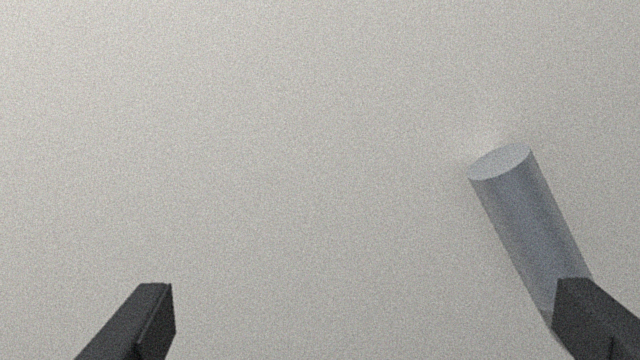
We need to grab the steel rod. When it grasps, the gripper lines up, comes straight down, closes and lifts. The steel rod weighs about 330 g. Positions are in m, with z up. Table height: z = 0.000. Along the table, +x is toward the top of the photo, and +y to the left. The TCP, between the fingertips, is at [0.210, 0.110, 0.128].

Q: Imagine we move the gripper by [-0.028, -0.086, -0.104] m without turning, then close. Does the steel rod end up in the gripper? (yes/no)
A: no
